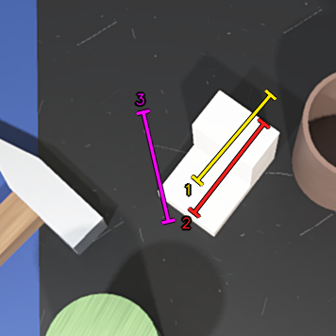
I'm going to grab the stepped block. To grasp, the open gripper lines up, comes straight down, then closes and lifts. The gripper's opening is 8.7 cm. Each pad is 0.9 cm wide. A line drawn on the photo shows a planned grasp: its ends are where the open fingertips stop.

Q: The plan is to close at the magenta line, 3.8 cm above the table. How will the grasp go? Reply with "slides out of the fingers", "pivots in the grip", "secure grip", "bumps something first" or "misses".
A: misses
